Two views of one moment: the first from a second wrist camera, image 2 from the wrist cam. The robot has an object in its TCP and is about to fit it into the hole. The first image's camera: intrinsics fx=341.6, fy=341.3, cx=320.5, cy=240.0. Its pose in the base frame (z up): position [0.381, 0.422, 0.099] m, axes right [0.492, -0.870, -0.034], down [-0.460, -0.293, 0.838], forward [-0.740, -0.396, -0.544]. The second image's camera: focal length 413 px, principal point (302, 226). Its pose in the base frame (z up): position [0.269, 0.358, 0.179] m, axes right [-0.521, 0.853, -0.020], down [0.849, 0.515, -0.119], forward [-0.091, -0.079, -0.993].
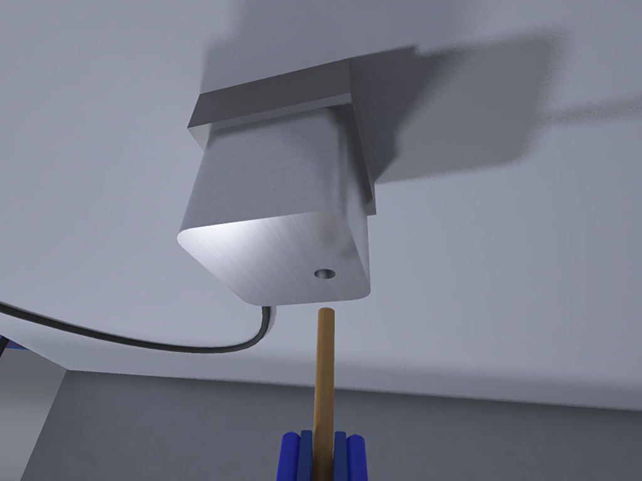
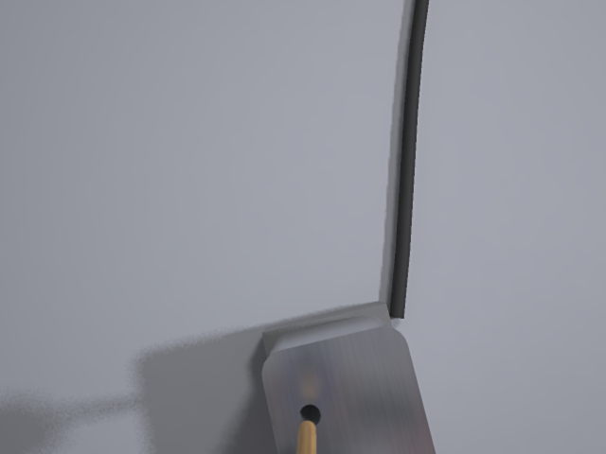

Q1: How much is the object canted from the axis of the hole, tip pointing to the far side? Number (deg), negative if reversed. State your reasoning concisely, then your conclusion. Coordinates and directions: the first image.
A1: If it were straight, the object would be seen about 68° from end-on
It's seen about 69° from end-on
Its tail end leans 69 - 68 = 1° to the far side, so its tip points to the near side
Final answer: -1

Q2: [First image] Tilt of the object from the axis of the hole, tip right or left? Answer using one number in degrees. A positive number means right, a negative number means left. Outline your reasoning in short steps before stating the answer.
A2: Tip at (326, 309)
30 mm back along its center line: (323, 435)
If it were straight, that would be at (323, 435)
The difference has a component of 0.2 px right
At about 4.43 px/mm, that's 0.2 / 4.43 = 0.0 mm
Its tail end leans asin(0.0 / 30) = 0° that way
Final answer: 0

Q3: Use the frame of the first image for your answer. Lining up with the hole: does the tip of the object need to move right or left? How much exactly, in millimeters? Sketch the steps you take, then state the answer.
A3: Tip at (326, 309), hole at (325, 274)
Gap along the axis ≈ 10.9 mm
Pushed straight in, it lands at (327, 274)
Its miss has a component of 2.5 px right
Scale that way ≈ 3.44 px/mm
Offset = 2.5 / 3.44 = 0.7 mm
Final answer: Left, 0.7 mm

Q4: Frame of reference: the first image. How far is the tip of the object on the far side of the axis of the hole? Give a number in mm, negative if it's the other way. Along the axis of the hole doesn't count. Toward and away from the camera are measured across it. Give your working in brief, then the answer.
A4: The first image: tip at (326, 309), hole at (325, 274)
The second image: tip at (307, 429), hole at (310, 415)
Let g be the gap along the axis, d the offset away from the first image's camera, and s the offset to the right in the first image
s ≈ 0.7 mm
In the first image it looks 9.7 mm out along the axis: 0.89 g + 0.46 d = 9.7
In the second image it looks 3.3 mm out along the axis: 0.31 g - 0.95 d - 0.02 s = 3.3
Solving: g = 10.9 mm, d = 0.1 mm
Final answer: 0.1
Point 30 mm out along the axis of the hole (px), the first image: (321, 384)
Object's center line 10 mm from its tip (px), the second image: (306, 444)
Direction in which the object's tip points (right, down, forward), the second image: [0.02, 0.12, 0.99]
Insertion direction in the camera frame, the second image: [0.02, 0.12, 0.99]
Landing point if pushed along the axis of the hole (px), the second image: (307, 415)
